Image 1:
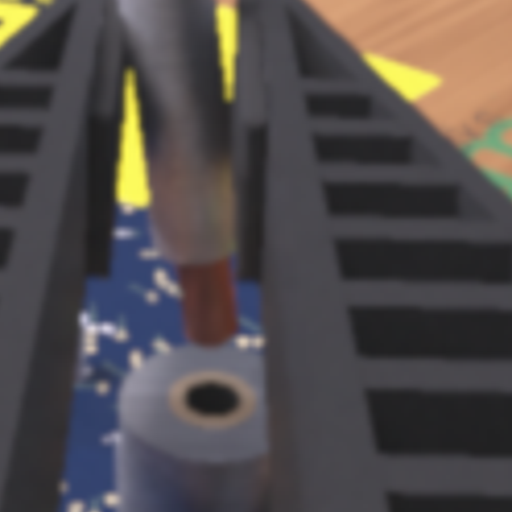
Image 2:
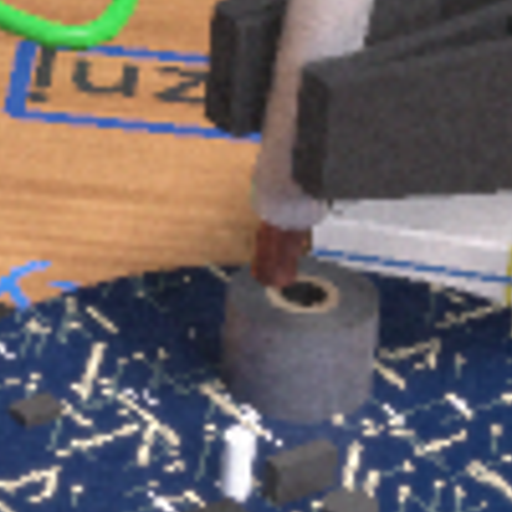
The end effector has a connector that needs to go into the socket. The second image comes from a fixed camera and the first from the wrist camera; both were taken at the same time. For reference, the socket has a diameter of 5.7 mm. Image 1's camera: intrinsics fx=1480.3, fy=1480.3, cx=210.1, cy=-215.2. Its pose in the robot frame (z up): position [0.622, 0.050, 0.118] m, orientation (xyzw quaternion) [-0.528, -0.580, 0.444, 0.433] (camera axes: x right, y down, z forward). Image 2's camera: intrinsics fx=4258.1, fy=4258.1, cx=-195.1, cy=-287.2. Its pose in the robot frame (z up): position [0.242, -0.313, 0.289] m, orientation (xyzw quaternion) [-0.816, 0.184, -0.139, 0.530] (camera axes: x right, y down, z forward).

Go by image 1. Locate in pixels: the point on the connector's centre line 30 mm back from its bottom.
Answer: (176,58)
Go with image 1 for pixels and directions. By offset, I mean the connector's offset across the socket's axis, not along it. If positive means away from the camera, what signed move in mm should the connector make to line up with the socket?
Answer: -4.9 mm
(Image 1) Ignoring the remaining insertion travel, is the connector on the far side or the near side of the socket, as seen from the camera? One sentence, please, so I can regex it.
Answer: It is on the far side.
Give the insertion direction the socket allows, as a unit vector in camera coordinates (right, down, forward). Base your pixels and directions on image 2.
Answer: [-0.03, 0.92, 0.40]
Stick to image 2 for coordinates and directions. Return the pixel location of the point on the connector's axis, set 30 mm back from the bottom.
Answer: (315,71)
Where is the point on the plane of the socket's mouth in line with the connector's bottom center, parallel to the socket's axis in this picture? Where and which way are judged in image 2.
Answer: (269,304)
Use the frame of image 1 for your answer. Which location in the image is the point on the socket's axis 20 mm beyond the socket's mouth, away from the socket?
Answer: (219,212)
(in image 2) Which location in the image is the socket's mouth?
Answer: (303,293)
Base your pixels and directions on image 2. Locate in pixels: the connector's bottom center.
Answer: (271,278)
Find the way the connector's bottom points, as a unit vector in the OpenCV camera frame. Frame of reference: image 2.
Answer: [-0.11, 0.85, 0.51]
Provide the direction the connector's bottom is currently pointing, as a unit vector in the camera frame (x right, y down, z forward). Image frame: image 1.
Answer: [0.12, 0.97, 0.23]
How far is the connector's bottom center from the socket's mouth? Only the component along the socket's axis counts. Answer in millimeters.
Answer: 3.5 mm
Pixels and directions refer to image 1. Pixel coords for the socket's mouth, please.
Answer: (212,399)
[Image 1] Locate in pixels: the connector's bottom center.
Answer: (212,337)
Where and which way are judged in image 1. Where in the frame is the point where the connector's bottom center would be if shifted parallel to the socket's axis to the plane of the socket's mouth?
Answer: (211,368)
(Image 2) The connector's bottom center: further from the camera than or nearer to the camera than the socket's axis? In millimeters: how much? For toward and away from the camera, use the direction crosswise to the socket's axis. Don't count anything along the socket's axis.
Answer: Nearer, 3.1 mm
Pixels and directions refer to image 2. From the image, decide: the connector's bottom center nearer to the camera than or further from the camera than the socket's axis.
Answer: Nearer
